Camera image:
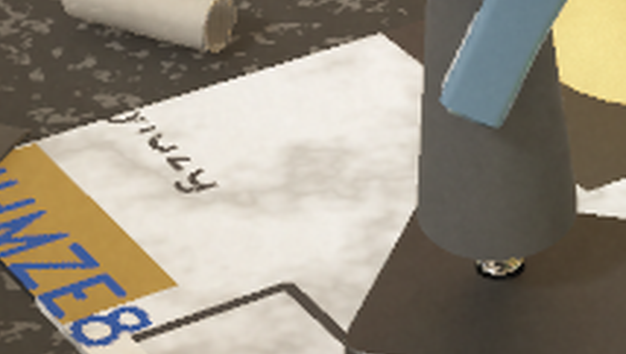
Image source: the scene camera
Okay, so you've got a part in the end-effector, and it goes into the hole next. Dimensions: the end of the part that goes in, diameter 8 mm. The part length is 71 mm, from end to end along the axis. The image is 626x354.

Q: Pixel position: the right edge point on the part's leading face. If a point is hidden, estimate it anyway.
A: (522, 259)

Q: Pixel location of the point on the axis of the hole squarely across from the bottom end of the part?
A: (500, 261)

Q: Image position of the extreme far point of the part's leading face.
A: (499, 245)

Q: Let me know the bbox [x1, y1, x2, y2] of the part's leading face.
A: [477, 245, 521, 275]

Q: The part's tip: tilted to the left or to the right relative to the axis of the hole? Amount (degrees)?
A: right, 1°

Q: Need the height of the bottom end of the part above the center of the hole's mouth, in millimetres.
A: 1 mm

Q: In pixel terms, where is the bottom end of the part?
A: (499, 260)

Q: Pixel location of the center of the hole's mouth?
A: (500, 267)

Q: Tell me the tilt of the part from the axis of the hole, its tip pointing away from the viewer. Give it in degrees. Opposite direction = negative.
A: 9

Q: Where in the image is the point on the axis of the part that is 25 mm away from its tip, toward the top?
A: (494, 147)

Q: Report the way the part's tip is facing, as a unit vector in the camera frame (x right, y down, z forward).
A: [0.06, 0.78, 0.62]

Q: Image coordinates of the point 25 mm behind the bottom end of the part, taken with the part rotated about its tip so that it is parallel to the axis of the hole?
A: (497, 134)

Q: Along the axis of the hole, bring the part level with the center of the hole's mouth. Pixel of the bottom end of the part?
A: (499, 266)
